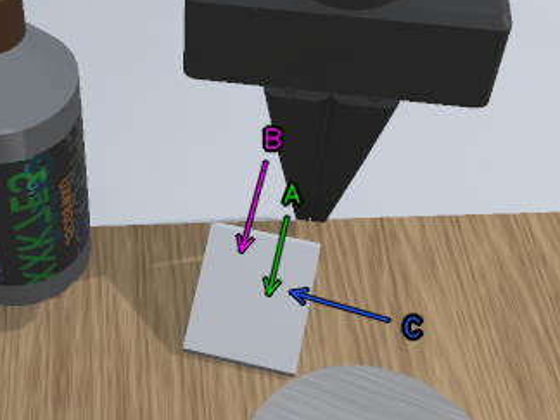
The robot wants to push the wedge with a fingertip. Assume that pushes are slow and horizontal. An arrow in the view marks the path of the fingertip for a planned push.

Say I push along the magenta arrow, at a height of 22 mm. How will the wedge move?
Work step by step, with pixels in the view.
The push goes from (265, 162) to (241, 250).
In the view, it goes mostly down.
The center of mass is at (254, 290). Projected to the push's height, it's at (256, 273).
The push's line passes left of the center of mass.
Pushing down, left of the center of mass, turns it counterclockwise.
Answer: It slides, and turns counterclockwise by about 10° (seen from above).
